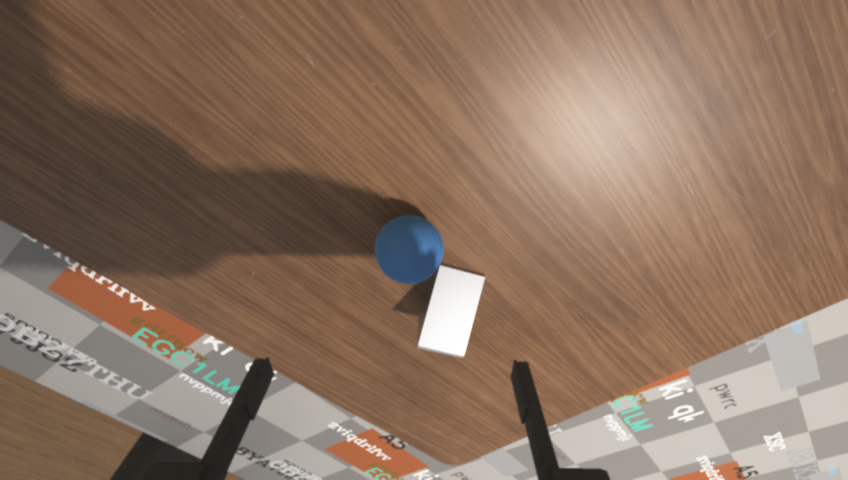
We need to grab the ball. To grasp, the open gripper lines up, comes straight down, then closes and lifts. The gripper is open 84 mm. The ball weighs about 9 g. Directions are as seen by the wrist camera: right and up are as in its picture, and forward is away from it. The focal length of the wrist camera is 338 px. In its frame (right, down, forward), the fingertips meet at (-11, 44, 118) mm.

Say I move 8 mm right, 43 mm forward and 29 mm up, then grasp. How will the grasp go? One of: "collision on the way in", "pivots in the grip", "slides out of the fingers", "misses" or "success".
slides out of the fingers

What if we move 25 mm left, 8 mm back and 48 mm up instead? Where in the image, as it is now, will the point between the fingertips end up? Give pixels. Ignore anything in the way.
(312, 229)

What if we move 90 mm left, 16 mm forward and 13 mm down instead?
(167, 383)

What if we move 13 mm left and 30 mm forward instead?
(368, 341)

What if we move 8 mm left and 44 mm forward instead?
(383, 332)
